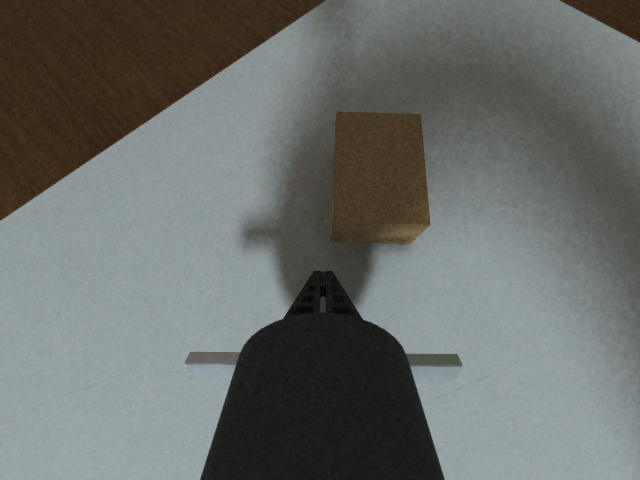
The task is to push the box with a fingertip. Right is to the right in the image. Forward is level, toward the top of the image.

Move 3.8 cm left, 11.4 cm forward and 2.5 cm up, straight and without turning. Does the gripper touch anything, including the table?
No

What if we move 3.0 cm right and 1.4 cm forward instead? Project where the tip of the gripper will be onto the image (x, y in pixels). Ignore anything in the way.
(369, 254)

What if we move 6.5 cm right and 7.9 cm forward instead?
(413, 166)

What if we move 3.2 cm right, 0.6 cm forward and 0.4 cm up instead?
(375, 265)

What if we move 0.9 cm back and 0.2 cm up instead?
(323, 290)
